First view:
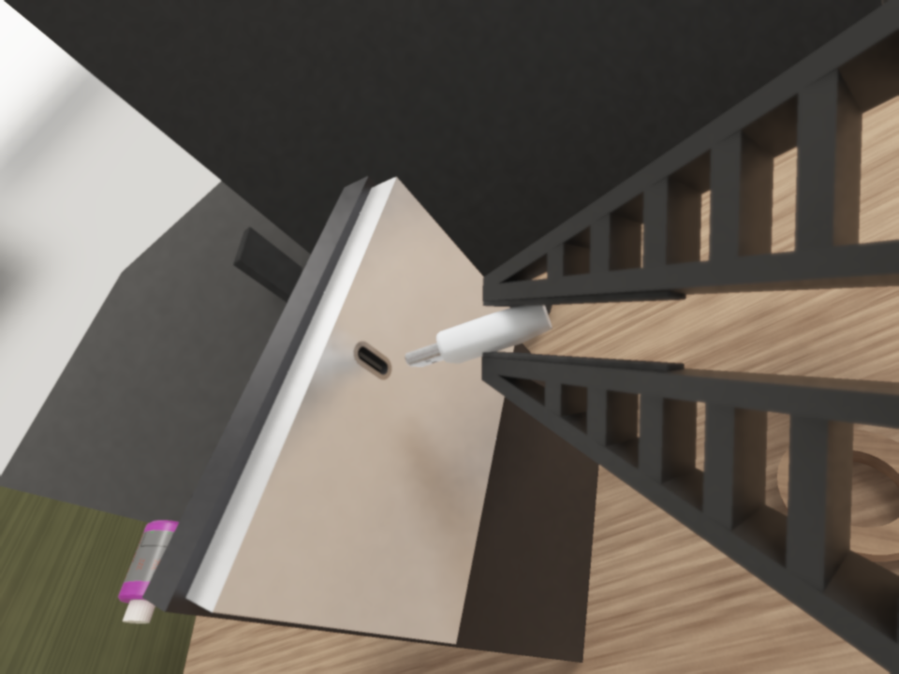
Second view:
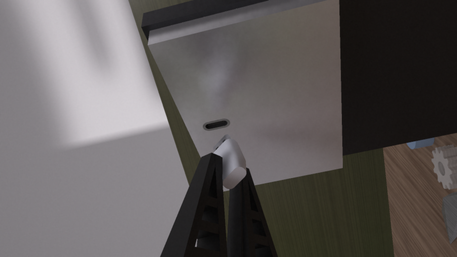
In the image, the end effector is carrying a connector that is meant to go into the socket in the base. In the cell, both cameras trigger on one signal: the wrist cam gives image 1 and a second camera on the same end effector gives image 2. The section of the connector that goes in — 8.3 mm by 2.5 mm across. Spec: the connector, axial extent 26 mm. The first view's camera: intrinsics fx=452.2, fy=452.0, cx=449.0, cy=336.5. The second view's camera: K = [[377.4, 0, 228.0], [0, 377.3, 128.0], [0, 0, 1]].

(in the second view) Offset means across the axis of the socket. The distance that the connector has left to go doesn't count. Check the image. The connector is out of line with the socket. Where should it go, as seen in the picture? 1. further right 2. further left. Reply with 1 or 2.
2

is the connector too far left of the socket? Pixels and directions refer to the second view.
no

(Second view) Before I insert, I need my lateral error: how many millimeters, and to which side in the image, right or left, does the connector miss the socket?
1.4 mm, right

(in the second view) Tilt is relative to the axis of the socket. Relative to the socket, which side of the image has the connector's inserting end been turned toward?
Left

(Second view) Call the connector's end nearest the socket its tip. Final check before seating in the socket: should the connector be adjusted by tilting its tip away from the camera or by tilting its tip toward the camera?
It should be adjusted by tilting its tip 23° toward the camera.

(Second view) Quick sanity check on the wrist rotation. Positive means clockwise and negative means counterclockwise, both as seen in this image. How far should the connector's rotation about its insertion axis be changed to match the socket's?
31°
